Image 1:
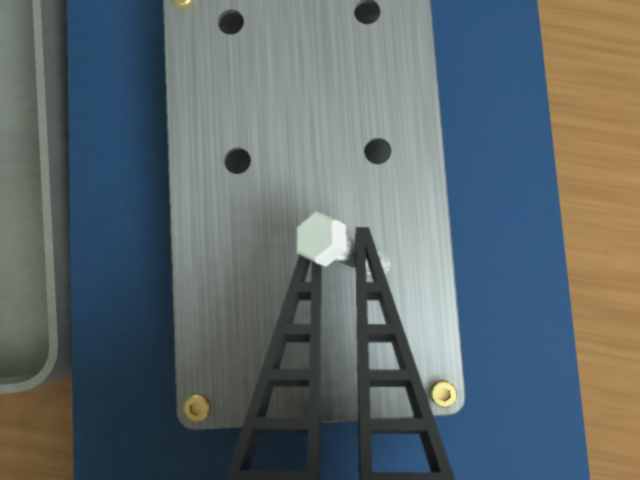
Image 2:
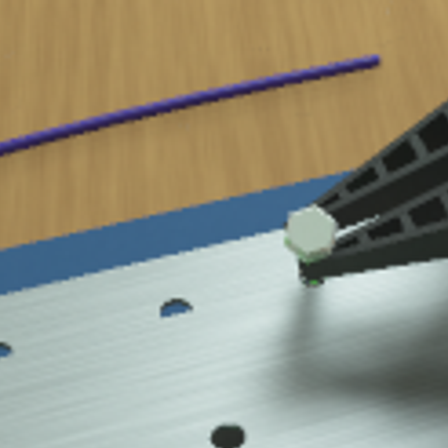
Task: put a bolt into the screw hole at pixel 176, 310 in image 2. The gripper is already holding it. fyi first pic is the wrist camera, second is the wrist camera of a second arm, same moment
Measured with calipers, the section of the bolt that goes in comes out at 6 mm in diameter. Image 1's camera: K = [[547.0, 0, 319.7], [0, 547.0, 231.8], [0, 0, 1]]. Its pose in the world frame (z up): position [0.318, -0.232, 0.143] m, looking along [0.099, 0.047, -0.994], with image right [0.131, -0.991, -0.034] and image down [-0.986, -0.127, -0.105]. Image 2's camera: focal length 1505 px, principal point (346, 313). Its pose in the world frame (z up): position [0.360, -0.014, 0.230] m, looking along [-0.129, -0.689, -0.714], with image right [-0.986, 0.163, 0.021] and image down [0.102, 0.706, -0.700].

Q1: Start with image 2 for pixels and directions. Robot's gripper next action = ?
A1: Swing the bolt's rear end 3° to the right and 30° away from the viewer, pivoting on its tip. Move the bolt 29 mm to the left and 6 mm toward the viewer. Then push it straight in.
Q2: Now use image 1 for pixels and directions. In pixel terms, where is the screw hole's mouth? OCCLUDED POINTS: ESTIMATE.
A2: (377, 151)
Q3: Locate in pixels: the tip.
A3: (379, 265)
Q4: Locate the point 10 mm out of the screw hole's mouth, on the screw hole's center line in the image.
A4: (380, 140)
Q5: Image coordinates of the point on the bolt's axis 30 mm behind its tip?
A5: (317, 237)
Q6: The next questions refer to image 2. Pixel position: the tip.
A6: (312, 275)
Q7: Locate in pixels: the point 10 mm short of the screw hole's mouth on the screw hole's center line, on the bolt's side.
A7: (173, 276)
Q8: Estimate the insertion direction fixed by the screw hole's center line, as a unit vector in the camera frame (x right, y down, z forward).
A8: [-0.02, 0.70, 0.71]
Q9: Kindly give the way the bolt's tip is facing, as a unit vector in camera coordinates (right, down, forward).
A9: [-0.01, 0.25, 0.97]
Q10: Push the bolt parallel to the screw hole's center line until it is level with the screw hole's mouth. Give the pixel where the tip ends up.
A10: (312, 284)
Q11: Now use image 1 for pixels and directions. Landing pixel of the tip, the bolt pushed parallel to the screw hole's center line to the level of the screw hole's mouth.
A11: (378, 266)
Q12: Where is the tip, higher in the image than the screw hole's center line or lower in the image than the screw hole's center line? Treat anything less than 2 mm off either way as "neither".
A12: Lower
